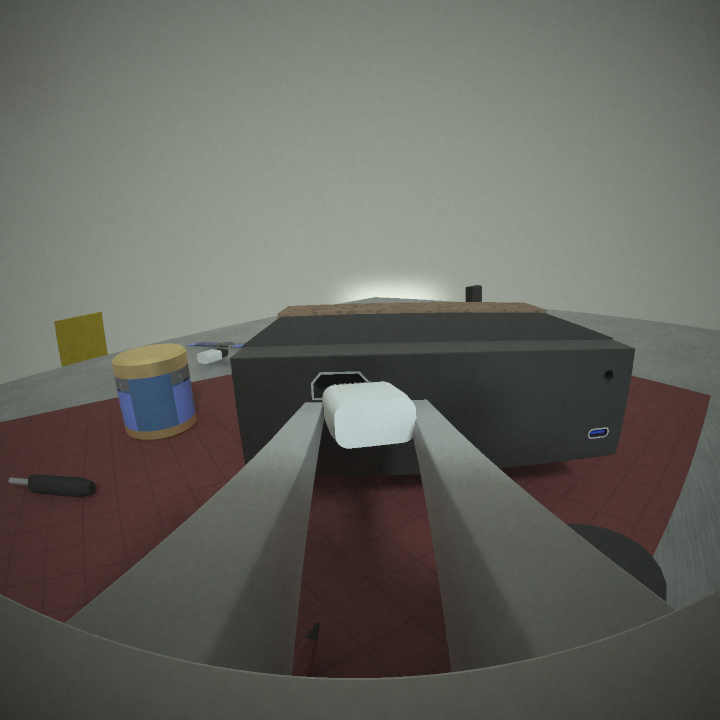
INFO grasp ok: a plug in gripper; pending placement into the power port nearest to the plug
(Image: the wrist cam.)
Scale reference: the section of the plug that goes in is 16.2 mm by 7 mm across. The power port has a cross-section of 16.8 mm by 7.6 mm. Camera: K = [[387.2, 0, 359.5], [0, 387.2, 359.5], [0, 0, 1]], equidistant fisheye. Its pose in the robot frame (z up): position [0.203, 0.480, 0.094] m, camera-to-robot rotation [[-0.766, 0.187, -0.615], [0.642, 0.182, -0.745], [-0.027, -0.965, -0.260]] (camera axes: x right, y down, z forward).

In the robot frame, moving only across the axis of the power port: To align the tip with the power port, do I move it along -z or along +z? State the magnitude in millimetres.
-z, 1.4 mm

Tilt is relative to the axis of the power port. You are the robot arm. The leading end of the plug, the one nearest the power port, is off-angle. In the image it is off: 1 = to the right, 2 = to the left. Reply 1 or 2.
2

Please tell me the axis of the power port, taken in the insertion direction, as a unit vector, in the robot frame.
[-0.65, -0.76, 0.00]

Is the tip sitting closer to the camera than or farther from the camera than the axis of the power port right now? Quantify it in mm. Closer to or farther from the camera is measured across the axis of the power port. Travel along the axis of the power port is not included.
closer, 2.0 mm

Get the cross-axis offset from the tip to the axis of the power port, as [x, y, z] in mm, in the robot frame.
[3.2, -2.7, -1.4]

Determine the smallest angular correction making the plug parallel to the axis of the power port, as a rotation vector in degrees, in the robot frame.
[-6, 5, -11]

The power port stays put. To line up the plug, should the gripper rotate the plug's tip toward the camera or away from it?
Rotate the tip 10° toward the camera.

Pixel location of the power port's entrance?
(340, 385)

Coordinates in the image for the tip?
(352, 395)

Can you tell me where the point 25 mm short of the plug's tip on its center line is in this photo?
(372, 418)

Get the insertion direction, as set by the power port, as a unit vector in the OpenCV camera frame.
[0.01, -0.26, 0.97]

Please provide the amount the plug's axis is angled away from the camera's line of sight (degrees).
15°

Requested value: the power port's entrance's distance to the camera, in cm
12.0 cm

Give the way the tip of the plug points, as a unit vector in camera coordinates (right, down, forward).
[-0.19, -0.11, 0.98]

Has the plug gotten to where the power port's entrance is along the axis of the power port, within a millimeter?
no

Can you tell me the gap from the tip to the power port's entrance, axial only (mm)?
12.5 mm

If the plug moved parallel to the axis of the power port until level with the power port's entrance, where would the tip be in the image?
(353, 381)

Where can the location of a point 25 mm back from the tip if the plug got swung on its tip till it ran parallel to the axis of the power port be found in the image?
(349, 435)

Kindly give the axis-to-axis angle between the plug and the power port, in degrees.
14°
